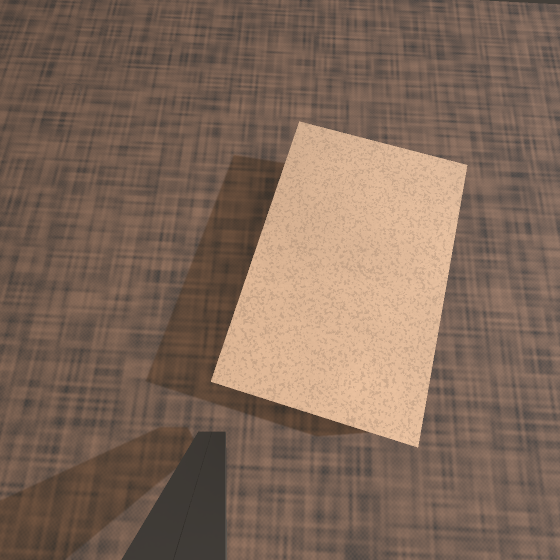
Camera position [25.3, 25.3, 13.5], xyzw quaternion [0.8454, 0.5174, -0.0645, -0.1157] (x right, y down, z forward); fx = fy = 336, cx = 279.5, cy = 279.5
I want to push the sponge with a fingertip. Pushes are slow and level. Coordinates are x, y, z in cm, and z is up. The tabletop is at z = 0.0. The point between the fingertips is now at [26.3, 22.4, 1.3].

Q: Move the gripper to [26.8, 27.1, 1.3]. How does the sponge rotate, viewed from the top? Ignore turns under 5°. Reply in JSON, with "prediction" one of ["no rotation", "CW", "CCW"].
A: {"prediction": "CCW"}

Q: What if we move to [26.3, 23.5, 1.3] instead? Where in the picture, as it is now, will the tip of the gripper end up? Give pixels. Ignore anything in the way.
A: [241, 425]
